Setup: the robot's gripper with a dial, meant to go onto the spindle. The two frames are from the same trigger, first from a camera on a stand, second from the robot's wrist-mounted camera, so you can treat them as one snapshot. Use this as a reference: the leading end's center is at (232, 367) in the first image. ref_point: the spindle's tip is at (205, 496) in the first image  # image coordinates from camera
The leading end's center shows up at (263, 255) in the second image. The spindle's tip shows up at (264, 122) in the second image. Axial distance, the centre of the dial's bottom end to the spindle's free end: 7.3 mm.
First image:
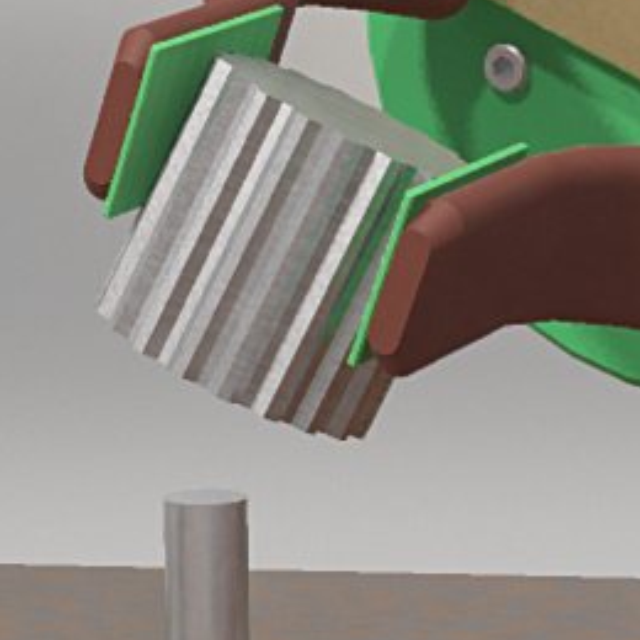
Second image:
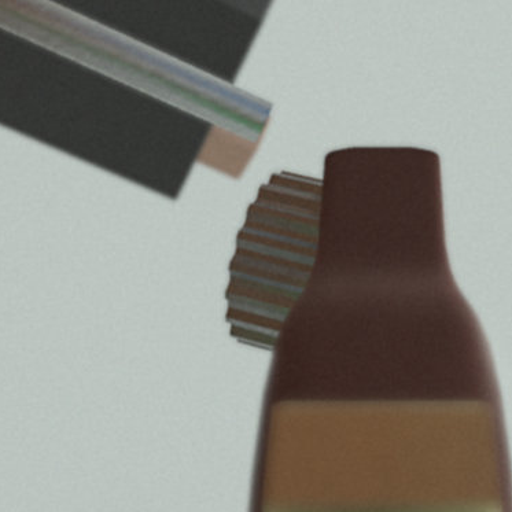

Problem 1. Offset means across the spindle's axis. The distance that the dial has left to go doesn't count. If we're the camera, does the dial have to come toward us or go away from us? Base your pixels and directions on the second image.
away from us

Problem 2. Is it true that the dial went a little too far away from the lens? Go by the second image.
No

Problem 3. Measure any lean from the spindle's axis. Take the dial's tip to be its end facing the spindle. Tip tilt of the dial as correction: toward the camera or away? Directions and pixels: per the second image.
As correction, the tip should be tilted 25° toward the camera.

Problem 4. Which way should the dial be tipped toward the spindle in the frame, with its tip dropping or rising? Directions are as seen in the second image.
rising

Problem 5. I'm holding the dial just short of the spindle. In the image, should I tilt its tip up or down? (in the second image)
Up
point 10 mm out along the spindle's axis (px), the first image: (203, 369)
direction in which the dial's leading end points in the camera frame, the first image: [-0.43, 0.88, 0.20]
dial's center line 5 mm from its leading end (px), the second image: (295, 263)
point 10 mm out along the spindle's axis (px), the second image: (324, 150)
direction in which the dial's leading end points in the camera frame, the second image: [-0.95, -0.20, 0.24]
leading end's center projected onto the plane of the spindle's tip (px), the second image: (215, 235)
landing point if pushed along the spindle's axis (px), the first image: (233, 454)

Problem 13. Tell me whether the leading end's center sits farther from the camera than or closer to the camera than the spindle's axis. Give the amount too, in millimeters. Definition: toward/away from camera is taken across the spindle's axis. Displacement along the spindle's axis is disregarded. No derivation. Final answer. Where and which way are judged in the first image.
farther, 19 mm
